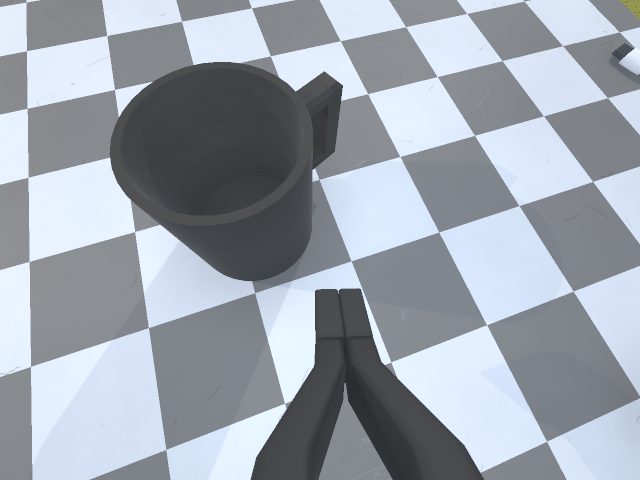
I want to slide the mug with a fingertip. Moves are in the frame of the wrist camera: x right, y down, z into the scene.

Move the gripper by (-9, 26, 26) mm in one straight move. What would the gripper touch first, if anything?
Nothing
